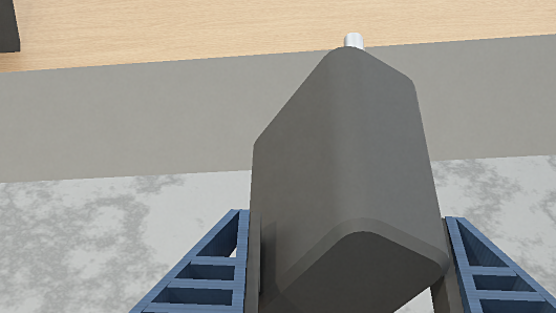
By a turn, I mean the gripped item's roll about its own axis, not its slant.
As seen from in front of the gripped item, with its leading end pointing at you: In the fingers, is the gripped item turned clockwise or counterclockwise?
counterclockwise
